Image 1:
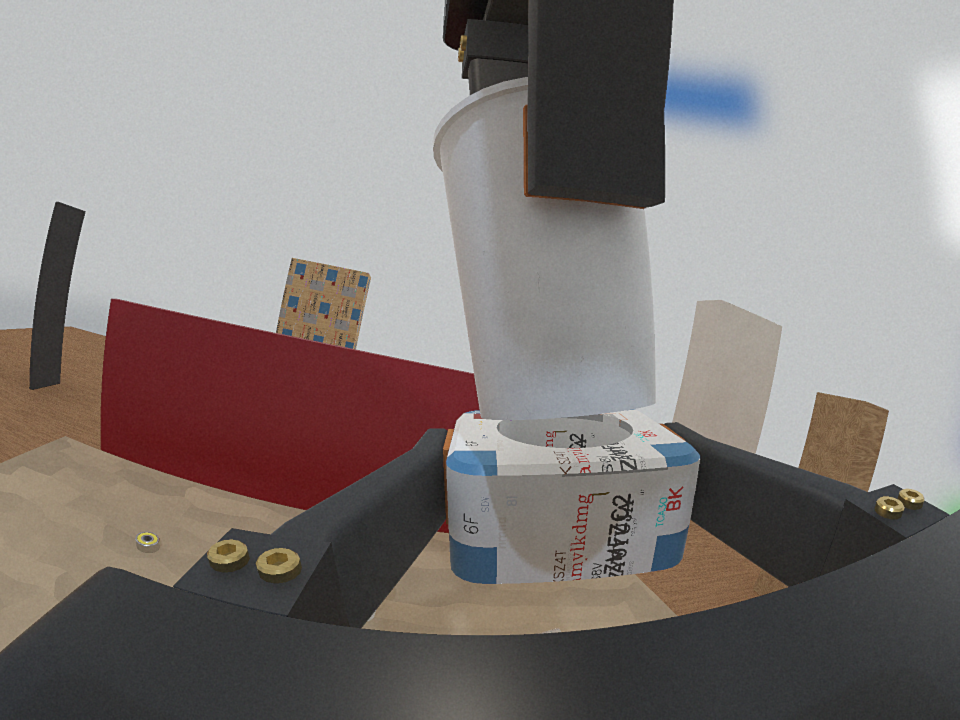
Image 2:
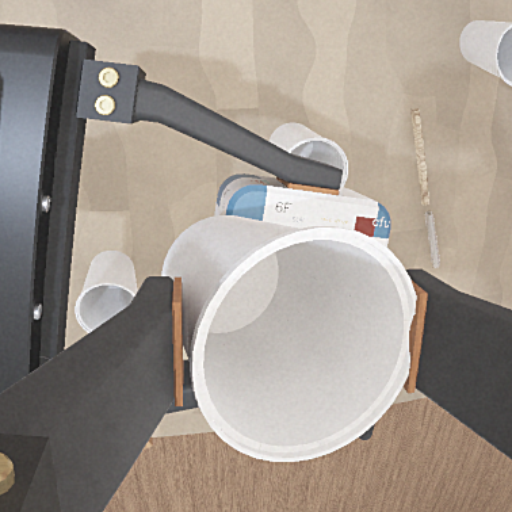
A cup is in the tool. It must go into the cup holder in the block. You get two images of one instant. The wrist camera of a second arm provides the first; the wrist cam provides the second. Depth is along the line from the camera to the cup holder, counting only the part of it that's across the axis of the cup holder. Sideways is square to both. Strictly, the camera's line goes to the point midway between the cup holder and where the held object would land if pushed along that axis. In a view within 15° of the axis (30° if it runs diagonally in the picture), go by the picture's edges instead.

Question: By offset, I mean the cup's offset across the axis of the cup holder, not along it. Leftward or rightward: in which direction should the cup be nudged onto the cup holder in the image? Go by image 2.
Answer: Rightward
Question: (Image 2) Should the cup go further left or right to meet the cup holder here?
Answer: right
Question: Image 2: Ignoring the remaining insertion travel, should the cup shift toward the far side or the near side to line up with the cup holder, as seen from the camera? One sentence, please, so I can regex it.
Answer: It should shift toward the far side.
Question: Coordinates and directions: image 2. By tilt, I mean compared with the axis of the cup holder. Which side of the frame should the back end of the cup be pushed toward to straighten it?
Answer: Left
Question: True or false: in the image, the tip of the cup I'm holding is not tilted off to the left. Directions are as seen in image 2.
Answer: False
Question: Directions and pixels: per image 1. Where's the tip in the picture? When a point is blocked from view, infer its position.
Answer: (568, 409)
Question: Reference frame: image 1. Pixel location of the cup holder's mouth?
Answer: (565, 426)
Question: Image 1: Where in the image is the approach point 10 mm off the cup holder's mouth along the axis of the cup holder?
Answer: (566, 391)
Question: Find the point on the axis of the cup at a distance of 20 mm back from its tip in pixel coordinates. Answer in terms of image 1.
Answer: (559, 310)
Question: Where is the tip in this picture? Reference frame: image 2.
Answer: (222, 276)
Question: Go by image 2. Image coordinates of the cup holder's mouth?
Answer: (311, 292)
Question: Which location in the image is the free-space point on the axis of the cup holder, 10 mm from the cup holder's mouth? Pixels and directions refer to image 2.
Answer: (319, 302)
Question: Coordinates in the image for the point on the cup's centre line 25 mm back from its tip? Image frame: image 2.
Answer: (253, 301)
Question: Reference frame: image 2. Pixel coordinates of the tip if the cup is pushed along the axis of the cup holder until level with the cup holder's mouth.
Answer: (218, 264)
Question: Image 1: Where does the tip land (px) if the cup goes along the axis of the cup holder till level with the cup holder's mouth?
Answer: (566, 466)
